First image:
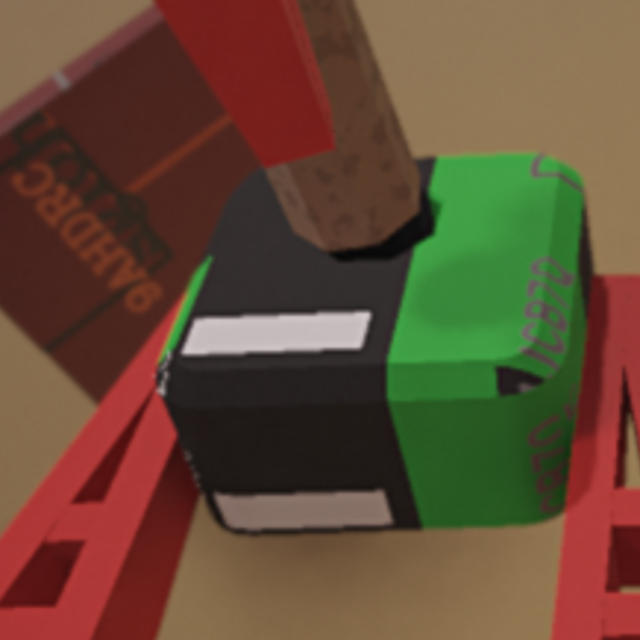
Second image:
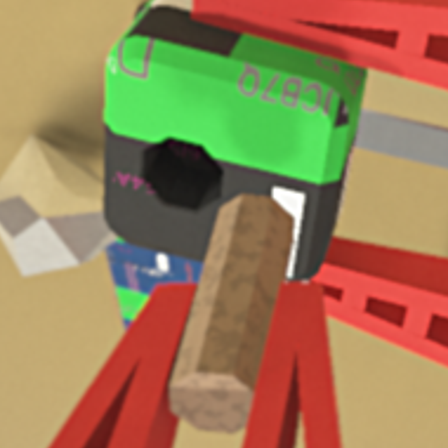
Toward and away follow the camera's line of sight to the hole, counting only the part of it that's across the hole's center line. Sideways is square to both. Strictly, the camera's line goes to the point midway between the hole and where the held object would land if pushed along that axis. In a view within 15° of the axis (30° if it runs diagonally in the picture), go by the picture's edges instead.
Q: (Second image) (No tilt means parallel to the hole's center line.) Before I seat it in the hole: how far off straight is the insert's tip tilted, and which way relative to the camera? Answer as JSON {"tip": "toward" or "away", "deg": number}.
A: {"tip": "toward", "deg": 3}
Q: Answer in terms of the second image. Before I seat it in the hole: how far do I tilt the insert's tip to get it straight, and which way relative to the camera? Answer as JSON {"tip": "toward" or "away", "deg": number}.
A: {"tip": "away", "deg": 3}
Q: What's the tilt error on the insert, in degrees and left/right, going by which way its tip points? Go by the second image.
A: 7° left
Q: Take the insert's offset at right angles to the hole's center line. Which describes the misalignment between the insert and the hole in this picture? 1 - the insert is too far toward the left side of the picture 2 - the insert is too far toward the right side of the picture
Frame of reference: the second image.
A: 2
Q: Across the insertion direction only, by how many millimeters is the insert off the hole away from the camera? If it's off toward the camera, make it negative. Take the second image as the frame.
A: -6.4 mm
